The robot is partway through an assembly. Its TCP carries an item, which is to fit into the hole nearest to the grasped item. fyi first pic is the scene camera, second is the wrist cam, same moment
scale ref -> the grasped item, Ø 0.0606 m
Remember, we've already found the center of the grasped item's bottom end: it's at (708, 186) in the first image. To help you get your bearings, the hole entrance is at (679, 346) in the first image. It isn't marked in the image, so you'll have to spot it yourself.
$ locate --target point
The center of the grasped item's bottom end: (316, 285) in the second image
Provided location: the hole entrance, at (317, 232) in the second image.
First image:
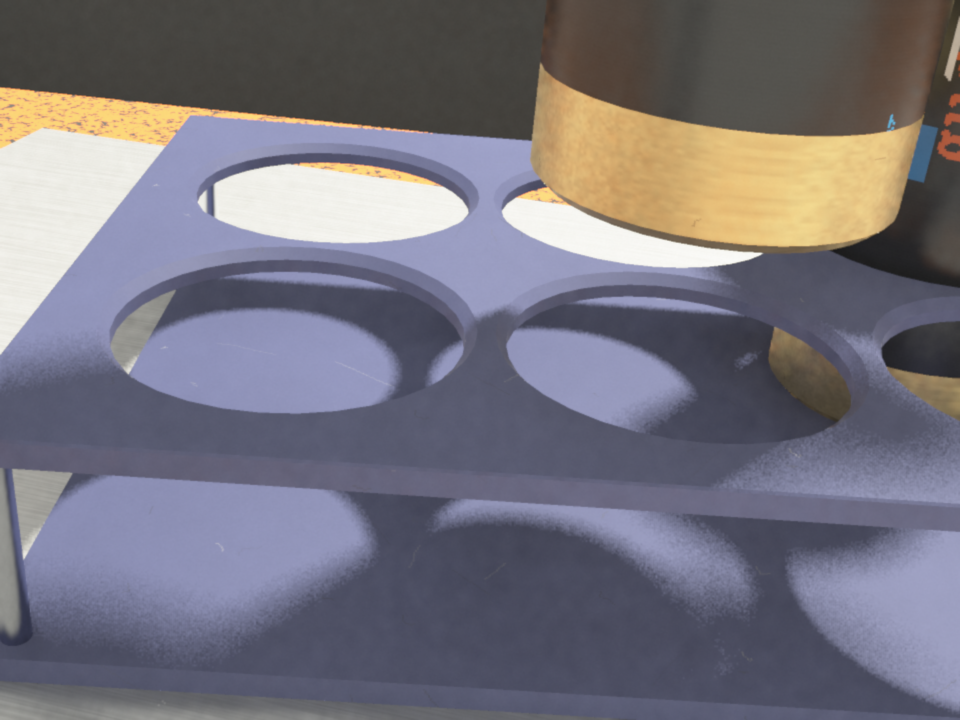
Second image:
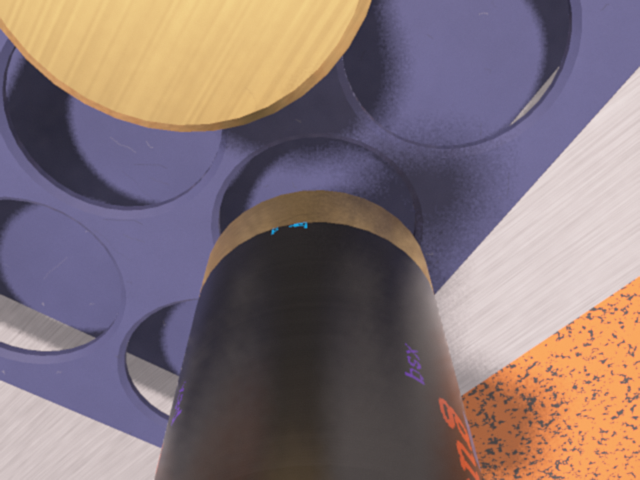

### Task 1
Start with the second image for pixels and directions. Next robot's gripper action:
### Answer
It's lined up and straight, so slide it straight in.
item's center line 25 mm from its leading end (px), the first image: (736, 36)
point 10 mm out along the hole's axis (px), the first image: (688, 295)
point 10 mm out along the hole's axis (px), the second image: (317, 249)
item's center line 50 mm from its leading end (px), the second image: (317, 419)
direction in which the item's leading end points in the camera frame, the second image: [-0.01, -0.51, 0.86]
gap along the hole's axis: 29.8 mm
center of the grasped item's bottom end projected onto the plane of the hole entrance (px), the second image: (316, 231)
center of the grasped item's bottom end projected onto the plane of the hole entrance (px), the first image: (681, 345)
